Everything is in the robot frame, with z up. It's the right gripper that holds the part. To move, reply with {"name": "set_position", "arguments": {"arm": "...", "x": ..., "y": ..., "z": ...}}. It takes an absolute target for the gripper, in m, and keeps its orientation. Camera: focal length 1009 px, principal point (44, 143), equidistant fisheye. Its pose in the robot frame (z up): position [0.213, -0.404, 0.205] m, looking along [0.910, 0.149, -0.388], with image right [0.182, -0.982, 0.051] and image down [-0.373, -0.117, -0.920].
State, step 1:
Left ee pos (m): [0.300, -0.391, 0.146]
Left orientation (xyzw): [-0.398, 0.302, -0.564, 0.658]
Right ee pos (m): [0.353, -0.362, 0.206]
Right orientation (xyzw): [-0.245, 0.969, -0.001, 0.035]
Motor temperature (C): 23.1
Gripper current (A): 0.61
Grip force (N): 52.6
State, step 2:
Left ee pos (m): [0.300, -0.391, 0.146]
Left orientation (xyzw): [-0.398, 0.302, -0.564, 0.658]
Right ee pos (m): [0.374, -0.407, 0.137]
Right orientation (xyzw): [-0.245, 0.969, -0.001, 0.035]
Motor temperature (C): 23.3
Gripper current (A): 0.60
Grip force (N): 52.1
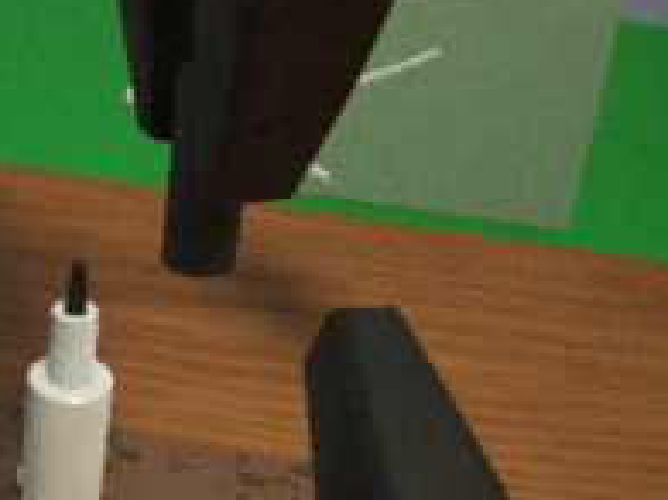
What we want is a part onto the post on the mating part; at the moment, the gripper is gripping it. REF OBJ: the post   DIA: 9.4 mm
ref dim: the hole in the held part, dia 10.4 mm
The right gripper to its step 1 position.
{"name": "set_position", "arguments": {"arm": "right", "x": 0.353, "y": -0.362, "z": 0.206}}
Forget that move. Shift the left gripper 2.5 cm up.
{"name": "set_position", "arguments": {"arm": "left", "x": 0.300, "y": -0.391, "z": 0.171}}
